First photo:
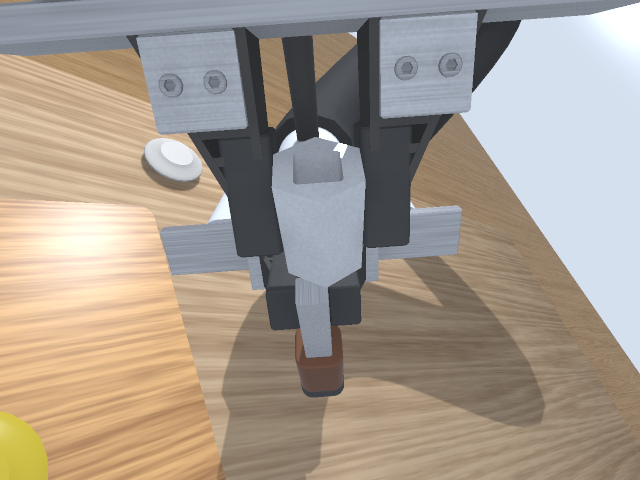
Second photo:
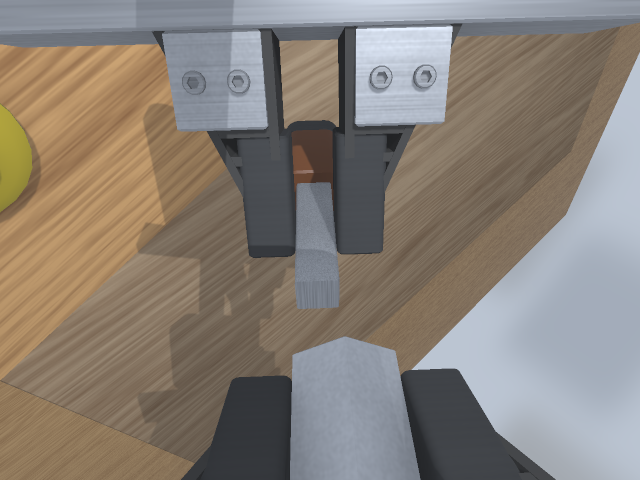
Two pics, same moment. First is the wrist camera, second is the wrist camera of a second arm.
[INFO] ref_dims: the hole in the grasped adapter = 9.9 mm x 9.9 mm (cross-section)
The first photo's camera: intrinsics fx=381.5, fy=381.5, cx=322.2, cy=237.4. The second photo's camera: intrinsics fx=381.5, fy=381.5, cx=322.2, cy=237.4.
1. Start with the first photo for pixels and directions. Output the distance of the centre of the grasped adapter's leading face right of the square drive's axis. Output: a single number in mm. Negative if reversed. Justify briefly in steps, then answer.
Leading end at (323,254), square drive at (311,290)
Gap along the axis ≈ 16.7 mm
Pushed straight on, it lands at (326,290)
Its miss has a component of 14.7 px right
Scale that way ≈ 3.42 px/mm
Offset = 14.7 / 3.42 = 4.3 mm
Answer: 4.3
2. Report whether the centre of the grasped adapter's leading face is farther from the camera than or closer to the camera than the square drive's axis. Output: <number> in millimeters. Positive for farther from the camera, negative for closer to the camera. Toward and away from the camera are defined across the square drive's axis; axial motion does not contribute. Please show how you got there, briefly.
The first photo: leading end at (323,254), square drive at (311,290)
The second photo: leading end at (343,366), square drive at (317,295)
Let g be the gap along the axis, d the offset away from the first photo's camera, and s the offset to the right in the first photo
s ≈ 4.3 mm
In the first photo it looks 8.7 mm out along the axis: 0.55 g + 0.83 d - 0.03 s = 8.7
In the second photo it looks 13.3 mm out along the axis: 0.79 g - 0.62 d - 0.02 s = 13.3
Solving: g = 16.6 mm, d = -0.4 mm
Answer: -0.4
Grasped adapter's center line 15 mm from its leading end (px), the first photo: (320,213)
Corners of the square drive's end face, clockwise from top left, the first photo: (295,278), (326,276), (329,303), (295,305)
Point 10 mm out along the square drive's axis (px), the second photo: (319,335)
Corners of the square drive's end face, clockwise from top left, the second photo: (294,281), (339,280), (339,307), (297,309)
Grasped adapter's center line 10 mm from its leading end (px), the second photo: (347,421)
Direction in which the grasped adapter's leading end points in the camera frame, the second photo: [-0.04, -0.68, 0.73]
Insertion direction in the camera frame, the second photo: [-0.04, -0.68, 0.73]
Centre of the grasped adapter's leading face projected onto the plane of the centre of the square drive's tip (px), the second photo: (337,295)
